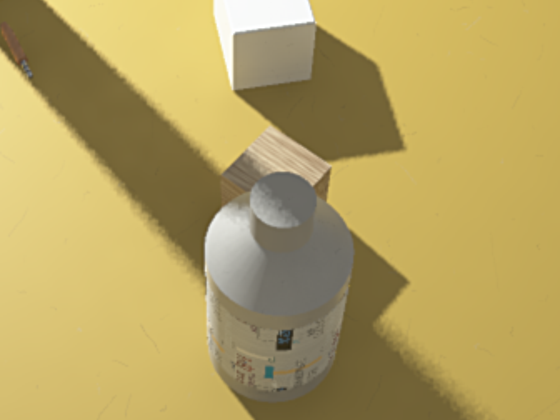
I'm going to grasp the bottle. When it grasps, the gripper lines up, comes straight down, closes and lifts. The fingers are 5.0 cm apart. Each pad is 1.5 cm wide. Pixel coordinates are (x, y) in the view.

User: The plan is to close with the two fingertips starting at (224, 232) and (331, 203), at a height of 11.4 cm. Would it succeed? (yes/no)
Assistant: yes
